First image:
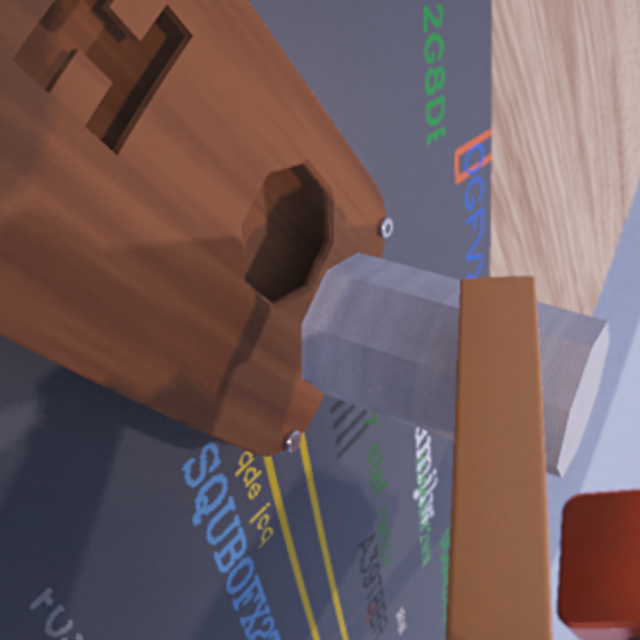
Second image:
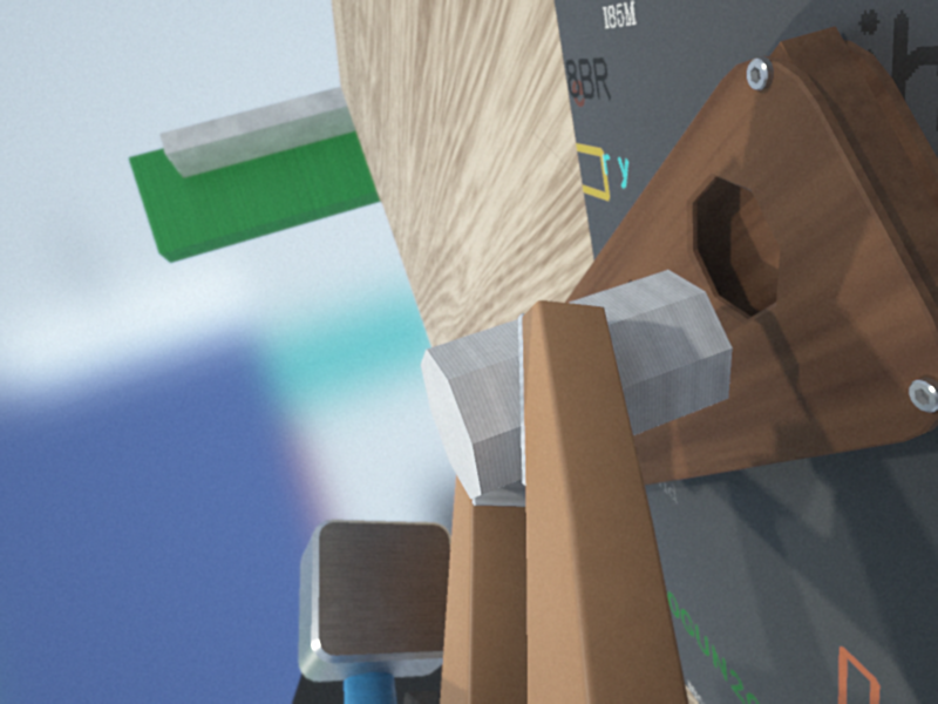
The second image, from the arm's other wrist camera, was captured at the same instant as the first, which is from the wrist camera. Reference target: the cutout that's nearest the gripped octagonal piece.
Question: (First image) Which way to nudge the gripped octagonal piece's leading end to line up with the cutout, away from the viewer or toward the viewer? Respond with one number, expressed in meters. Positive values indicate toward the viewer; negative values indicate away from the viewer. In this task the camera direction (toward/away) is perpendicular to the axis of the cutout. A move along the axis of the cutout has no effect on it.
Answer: -0.0017
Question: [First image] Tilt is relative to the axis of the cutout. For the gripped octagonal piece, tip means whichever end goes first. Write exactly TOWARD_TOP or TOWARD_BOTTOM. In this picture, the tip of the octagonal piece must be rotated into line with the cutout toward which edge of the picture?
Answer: TOWARD_BOTTOM
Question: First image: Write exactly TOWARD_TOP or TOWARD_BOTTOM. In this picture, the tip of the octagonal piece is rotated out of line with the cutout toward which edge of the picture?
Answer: TOWARD_TOP
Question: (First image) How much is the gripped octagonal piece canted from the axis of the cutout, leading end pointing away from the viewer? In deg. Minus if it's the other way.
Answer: -4
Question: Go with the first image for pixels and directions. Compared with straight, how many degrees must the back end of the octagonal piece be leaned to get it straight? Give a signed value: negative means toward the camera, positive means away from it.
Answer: -4°
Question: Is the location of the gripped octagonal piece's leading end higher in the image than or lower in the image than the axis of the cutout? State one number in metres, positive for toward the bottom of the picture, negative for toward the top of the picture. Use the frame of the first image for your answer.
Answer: 0.0127
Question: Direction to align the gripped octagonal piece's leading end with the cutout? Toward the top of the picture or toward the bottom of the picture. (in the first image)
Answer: Up
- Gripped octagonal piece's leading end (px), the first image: (340, 324)
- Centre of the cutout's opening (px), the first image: (291, 234)
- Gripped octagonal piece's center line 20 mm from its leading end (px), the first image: (451, 359)
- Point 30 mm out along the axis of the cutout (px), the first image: (441, 267)
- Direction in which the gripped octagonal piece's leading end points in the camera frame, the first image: [-0.90, -0.27, 0.33]
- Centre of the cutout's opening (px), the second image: (728, 250)
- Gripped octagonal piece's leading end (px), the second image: (684, 341)
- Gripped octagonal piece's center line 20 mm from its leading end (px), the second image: (575, 380)
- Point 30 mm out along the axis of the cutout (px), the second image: (571, 302)
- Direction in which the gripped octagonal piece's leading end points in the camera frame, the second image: [0.92, -0.31, 0.24]
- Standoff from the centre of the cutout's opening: 0.0156 m
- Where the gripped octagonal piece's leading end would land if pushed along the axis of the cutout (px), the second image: (767, 311)
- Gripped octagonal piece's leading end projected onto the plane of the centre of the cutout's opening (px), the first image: (268, 303)
